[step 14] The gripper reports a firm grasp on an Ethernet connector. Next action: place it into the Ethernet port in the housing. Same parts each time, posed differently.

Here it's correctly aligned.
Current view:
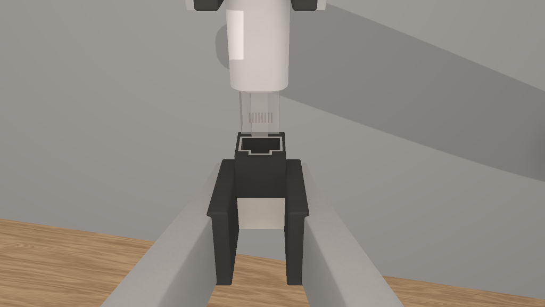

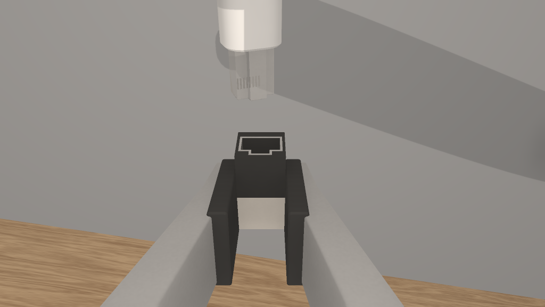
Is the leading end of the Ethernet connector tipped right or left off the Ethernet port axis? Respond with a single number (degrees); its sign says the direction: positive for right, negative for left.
0

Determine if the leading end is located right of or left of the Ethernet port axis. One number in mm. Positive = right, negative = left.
-2.2

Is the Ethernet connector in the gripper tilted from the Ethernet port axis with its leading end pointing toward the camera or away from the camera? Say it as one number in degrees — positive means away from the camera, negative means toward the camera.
0

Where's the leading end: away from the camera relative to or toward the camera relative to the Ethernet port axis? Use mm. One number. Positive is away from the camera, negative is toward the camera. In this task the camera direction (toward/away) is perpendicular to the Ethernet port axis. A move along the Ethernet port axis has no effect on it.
3.4

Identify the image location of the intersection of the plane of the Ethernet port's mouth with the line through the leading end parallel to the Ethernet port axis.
(253, 138)

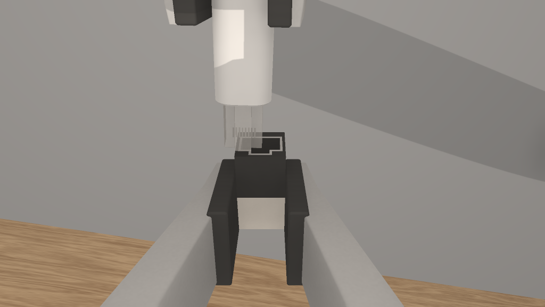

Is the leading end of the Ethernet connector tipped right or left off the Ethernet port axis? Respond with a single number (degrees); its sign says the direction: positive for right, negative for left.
-2

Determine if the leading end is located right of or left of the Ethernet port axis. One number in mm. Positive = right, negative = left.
-5.5

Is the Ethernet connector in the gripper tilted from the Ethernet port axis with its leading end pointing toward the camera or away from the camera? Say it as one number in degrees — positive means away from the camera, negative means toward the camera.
-4

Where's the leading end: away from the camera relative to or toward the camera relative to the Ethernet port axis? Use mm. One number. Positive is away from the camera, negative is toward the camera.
-0.4

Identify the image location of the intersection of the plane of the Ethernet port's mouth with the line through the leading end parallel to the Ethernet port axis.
(243, 144)

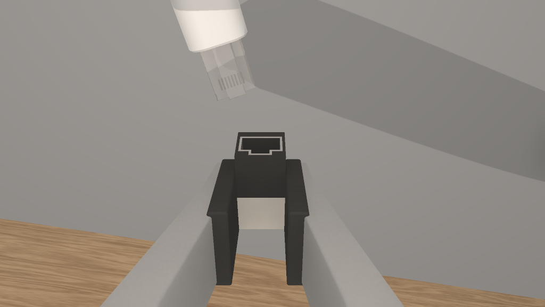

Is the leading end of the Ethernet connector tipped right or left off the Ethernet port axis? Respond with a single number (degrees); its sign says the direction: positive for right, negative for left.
15

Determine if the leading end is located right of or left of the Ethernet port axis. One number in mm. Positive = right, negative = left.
-7.2

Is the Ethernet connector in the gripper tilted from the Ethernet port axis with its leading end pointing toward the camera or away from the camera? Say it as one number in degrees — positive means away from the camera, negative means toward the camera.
-3

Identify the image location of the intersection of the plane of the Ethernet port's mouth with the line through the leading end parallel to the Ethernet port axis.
(238, 144)

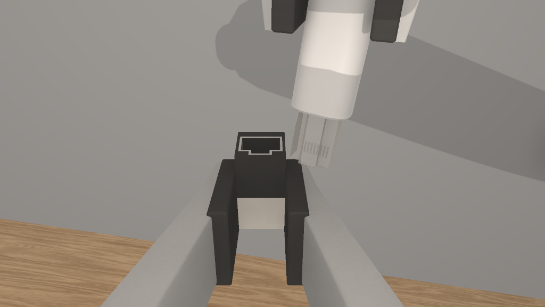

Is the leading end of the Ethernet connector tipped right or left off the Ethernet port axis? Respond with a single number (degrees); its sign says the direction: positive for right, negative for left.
-8

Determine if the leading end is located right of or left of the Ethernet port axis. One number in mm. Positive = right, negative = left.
15.7

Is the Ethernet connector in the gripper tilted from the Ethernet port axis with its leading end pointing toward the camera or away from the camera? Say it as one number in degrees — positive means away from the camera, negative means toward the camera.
-10

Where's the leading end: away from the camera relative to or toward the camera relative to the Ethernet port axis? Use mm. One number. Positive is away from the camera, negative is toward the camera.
-10.4

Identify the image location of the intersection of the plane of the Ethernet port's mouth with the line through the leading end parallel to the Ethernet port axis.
(311, 163)

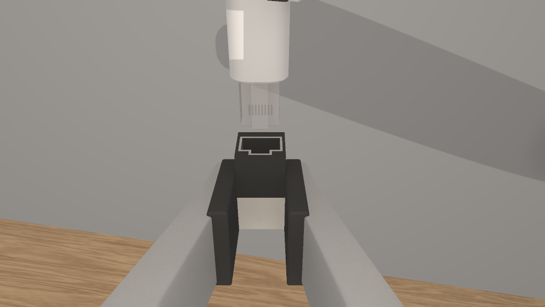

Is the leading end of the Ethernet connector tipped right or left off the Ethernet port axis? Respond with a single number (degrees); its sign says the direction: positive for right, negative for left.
0

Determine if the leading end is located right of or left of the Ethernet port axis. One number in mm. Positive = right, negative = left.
0.0

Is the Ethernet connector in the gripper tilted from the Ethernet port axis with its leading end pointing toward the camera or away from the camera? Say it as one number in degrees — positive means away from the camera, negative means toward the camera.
0

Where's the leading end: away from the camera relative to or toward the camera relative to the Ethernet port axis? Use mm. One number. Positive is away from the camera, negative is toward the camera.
0.1

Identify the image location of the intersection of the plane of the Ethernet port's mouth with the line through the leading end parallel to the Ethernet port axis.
(260, 143)

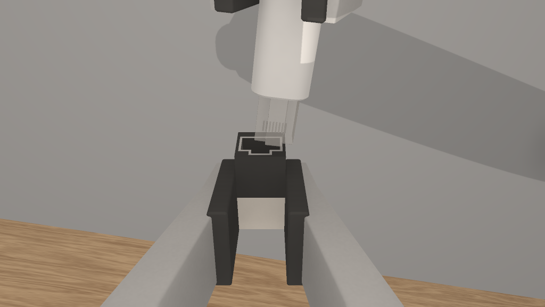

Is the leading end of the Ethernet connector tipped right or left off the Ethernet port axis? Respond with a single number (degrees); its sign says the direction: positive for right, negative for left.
-7

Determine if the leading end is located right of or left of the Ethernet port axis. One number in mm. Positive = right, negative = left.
4.0

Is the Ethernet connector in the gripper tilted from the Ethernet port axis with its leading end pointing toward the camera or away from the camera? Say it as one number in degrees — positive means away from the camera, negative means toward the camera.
-4

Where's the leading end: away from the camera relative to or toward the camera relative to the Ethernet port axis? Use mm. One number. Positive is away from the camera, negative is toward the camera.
-3.2

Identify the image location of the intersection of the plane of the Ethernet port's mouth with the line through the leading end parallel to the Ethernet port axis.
(273, 148)

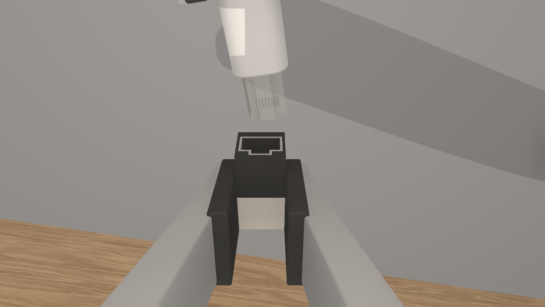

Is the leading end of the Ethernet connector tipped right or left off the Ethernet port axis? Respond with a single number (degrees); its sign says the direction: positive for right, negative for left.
8

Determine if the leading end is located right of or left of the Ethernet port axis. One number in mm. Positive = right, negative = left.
2.6

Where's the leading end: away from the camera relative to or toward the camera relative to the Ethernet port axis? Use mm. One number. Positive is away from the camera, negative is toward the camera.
5.1

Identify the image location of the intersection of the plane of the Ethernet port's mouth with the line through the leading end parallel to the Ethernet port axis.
(268, 135)
